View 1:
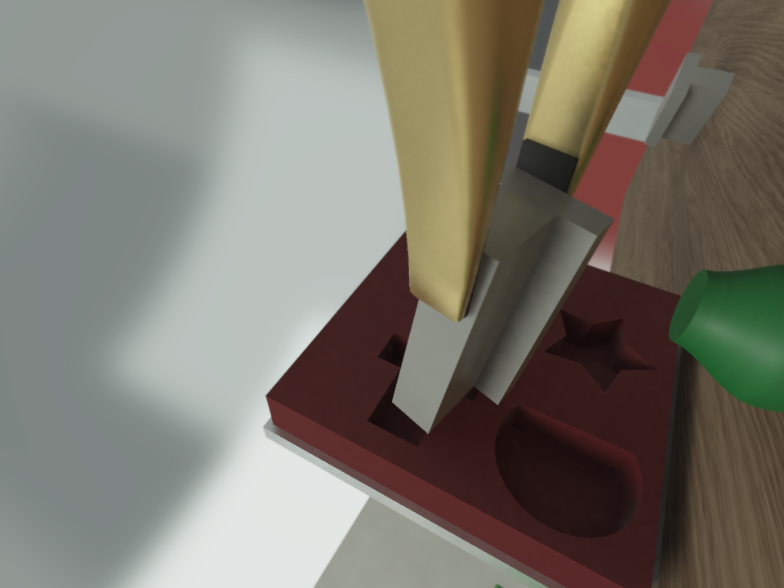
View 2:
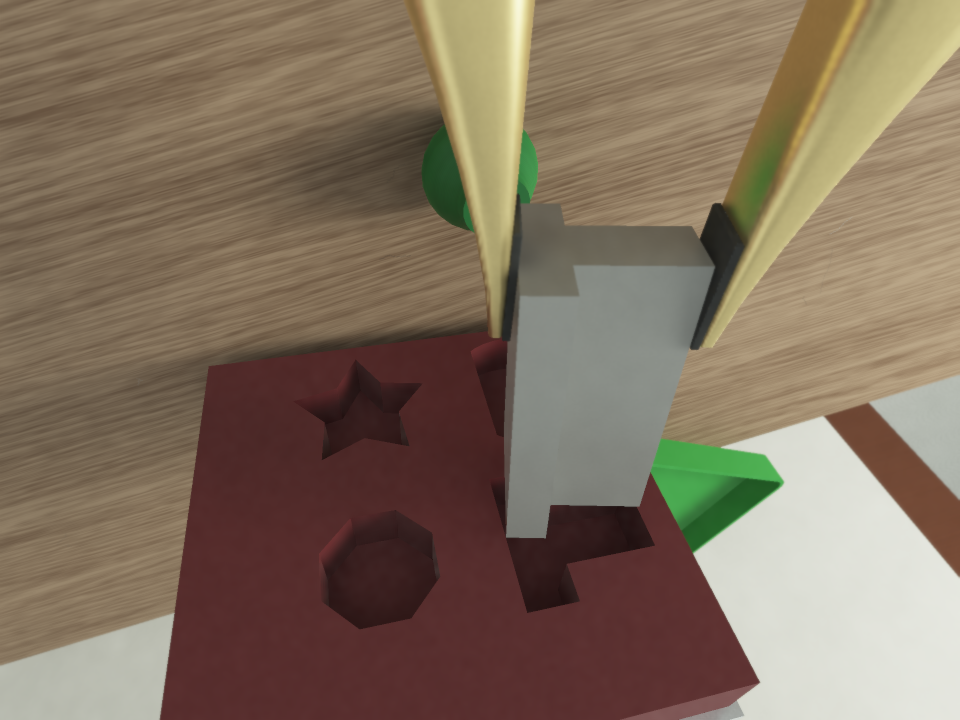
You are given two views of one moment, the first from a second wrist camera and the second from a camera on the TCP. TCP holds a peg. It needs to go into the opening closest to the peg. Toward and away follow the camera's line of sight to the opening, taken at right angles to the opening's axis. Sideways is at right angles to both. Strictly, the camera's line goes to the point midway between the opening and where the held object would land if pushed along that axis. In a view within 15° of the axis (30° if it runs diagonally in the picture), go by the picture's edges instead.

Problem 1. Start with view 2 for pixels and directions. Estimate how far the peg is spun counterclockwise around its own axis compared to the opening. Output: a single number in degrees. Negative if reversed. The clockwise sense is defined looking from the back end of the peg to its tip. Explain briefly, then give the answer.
Across its tip, its midline runs from [504, 480] to [633, 482]
Matched to the opening, that would run from [507, 493] to [628, 469]
So it's rolled about 14° clockwise
Final answer: -14

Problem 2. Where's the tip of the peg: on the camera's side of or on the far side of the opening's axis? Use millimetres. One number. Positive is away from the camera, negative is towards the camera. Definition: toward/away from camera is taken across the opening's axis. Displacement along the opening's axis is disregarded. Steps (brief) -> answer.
View 2: tip at [569, 481], opening at [574, 526]
View 1: tip at [443, 385], opening at [417, 390]
Let g be the gap along the axis, d the offset away from view 2's camera, and s the offset to the right in view 2
s ≈ -5.2 mm
In view 2 it looks 10.9 mm out along the axis: 0.51 g + 0.86 d + 0.03 s = 10.9
In view 1 it looks 3.1 mm out along the axis: 0.55 g - 0.66 d - 0.51 s = 3.1
Solving: g = 9.5 mm, d = 7.2 mm
Final answer: 7.2

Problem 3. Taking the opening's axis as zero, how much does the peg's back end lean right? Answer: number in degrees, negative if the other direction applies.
-4

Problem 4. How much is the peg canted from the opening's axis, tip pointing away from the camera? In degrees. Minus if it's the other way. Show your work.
If it were straight, the peg would be seen about 35° from end-on
It's seen about 38° from end-on
Its back end leans 38 - 35 = 3° away from the camera, so its tip points towards the camera
Final answer: -3

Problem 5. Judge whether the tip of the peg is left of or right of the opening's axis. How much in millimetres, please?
left, 5.2 mm

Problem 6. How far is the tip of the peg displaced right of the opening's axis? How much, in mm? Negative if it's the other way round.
-5.2
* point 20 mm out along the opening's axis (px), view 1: [422, 356]
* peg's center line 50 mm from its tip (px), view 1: [483, 283]
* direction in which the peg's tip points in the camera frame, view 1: [-0.13, 0.68, 0.72]
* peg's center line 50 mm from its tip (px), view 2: [592, 342]
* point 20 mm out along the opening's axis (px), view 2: [587, 488]
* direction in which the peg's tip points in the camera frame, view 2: [0.01, 0.76, 0.65]
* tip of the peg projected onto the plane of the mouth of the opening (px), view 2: [563, 499]
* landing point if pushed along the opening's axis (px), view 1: [439, 400]

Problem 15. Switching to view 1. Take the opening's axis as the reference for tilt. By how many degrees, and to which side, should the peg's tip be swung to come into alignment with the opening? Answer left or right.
5 degrees, right

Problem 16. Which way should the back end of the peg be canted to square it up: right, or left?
It should be canted left.
